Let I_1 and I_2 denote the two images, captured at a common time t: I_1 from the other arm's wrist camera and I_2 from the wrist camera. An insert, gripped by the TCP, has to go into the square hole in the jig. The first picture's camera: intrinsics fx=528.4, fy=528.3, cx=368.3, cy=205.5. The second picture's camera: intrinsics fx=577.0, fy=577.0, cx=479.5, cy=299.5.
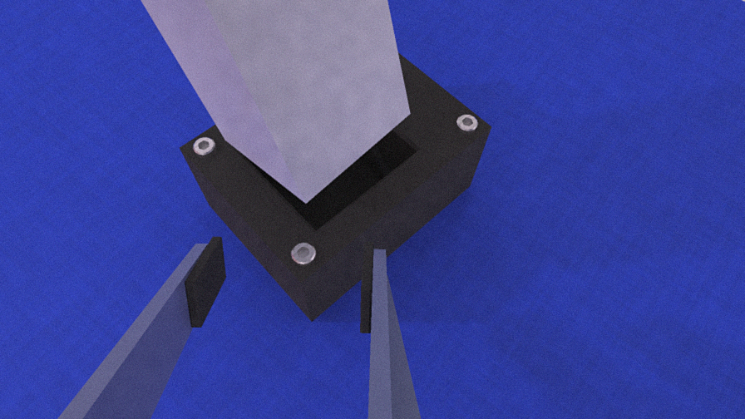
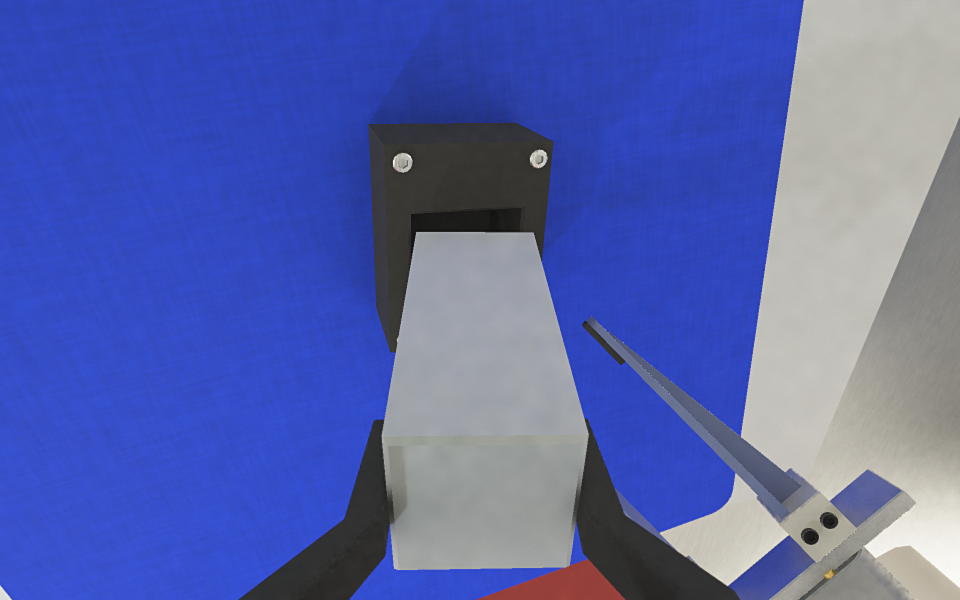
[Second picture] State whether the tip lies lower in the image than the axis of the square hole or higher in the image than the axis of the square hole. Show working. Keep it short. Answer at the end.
Tip at (474, 282), square hole at (466, 265)
Gap along the axis ≈ 9.6 mm
Pushed straight in, it lands at (466, 271)
Its miss has a component of 6.0 px down in the image
Scale that way ≈ 2.58 px/mm
Offset = 6.0 / 2.58 = 2.3 mm
Final answer: lower

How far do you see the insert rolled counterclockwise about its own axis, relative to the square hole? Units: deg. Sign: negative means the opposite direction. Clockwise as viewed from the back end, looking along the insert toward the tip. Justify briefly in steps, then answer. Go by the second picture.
Across its tip, its midline runs from (422, 282) to (526, 282)
Matched to the square hole, that would run from (422, 280) to (526, 283)
So it's rolled about 2° counterclockwise
Final answer: +2

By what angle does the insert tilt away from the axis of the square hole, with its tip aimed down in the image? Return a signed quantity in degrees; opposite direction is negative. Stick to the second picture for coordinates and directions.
-3

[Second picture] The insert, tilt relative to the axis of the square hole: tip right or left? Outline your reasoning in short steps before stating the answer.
Tip at (474, 282)
50 mm back along its center line: (478, 370)
If it were straight, that would be at (528, 358)
The difference has a component of 48.3 px left
At about 3.59 px/mm, that's 48.3 / 3.59 = 13.5 mm
Its back end leans asin(13.5 / 50) = 16° that way, so its tip points right
Final answer: right

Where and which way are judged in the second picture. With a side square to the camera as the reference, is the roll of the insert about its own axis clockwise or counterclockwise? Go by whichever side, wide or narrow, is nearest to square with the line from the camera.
clockwise
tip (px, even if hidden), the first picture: (316, 130)
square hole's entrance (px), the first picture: (324, 145)
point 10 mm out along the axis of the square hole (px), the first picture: (322, 124)
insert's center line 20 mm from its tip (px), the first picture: (293, 73)
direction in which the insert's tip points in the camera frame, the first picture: [0.21, 0.60, 0.77]
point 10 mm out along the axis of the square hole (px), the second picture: (474, 276)
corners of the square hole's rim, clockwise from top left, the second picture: (411, 214), (522, 208), (514, 308), (412, 319)
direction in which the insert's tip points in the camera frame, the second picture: [-0.03, -0.50, 0.87]
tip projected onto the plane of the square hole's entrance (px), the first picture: (318, 149)

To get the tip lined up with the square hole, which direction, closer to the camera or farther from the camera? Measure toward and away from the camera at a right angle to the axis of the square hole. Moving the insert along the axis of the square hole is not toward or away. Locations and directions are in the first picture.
farther

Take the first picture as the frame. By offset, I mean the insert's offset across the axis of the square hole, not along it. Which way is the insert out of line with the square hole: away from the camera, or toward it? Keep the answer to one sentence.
It is out of line toward the camera.
